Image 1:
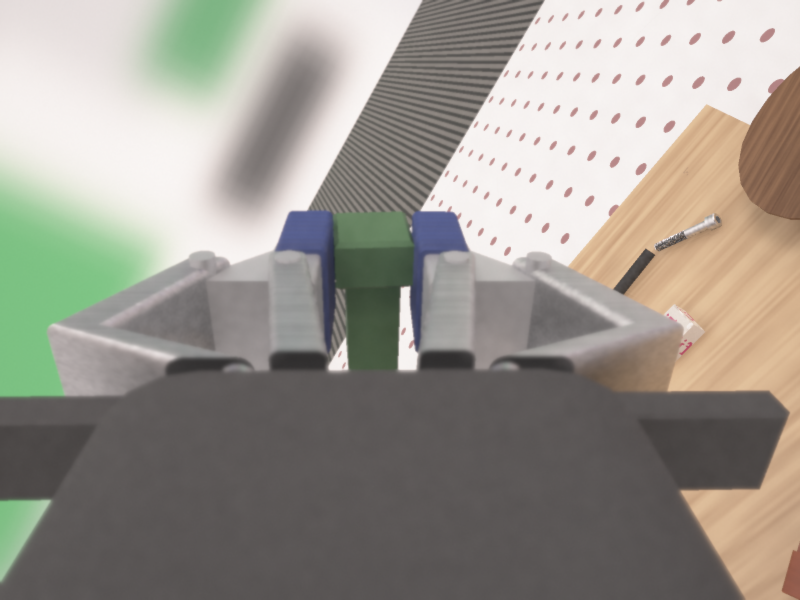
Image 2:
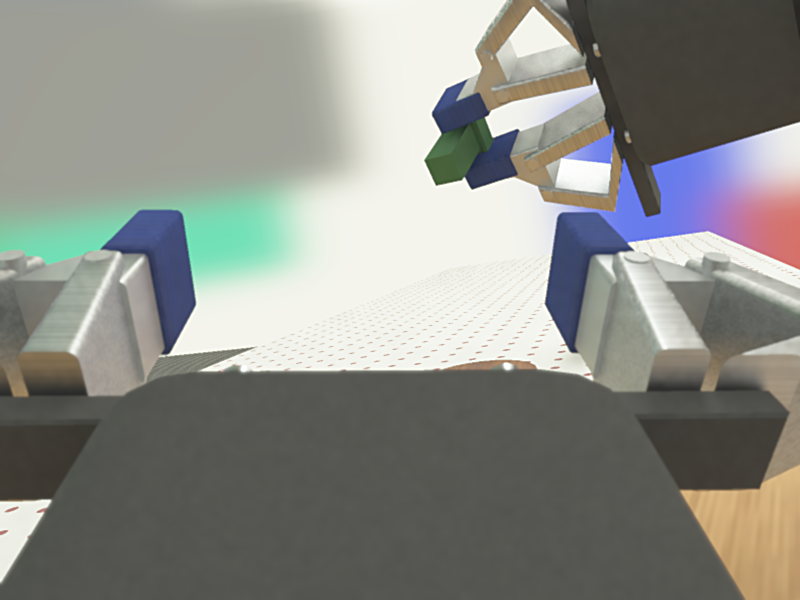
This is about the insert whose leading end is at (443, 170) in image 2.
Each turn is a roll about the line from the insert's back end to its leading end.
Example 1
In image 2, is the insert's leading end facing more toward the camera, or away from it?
Toward
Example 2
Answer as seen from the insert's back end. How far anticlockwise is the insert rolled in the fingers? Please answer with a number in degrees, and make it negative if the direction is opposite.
5
